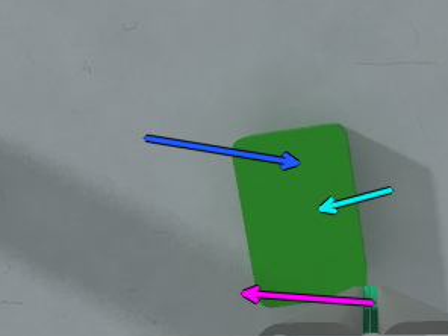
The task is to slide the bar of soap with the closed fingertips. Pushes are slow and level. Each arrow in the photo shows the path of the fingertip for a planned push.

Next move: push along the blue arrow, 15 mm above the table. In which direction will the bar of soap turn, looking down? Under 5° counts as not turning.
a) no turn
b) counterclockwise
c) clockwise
c
